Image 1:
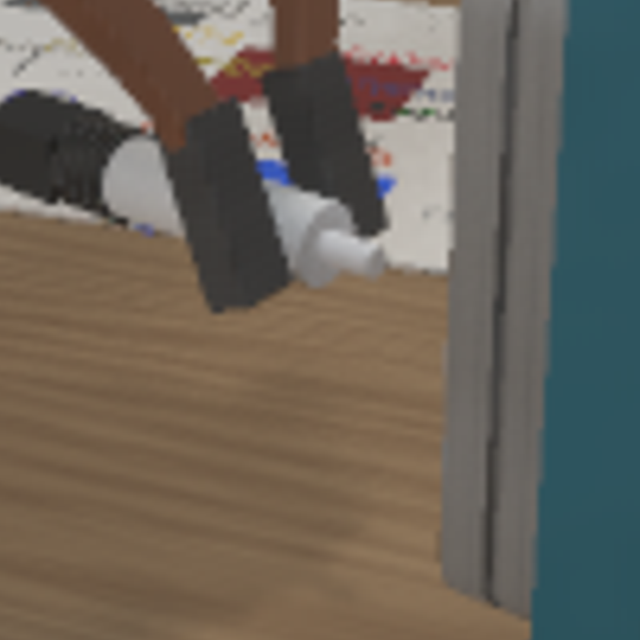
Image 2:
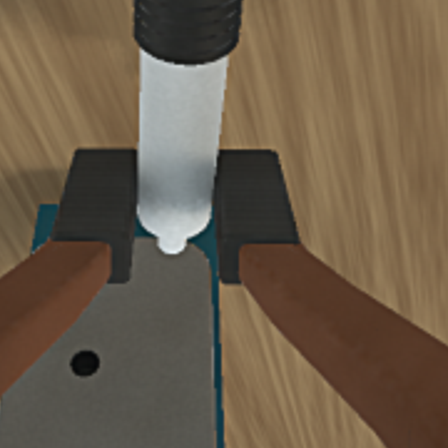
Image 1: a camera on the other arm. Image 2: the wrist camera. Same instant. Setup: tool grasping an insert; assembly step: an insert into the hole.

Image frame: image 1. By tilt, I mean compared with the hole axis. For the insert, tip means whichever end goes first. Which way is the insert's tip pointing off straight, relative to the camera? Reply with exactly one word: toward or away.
toward
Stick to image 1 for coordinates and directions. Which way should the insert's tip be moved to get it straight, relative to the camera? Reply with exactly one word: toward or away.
away
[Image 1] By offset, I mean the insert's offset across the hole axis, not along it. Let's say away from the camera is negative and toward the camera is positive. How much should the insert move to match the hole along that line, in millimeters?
+14.4 mm
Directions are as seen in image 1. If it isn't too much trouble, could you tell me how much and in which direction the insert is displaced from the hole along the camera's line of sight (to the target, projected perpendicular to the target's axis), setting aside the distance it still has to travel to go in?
14.4 mm away from the camera
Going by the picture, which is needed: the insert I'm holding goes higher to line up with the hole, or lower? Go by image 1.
lower
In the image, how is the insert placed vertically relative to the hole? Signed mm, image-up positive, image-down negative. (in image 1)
+4.9 mm
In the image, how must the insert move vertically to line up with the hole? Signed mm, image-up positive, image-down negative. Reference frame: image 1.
-4.9 mm
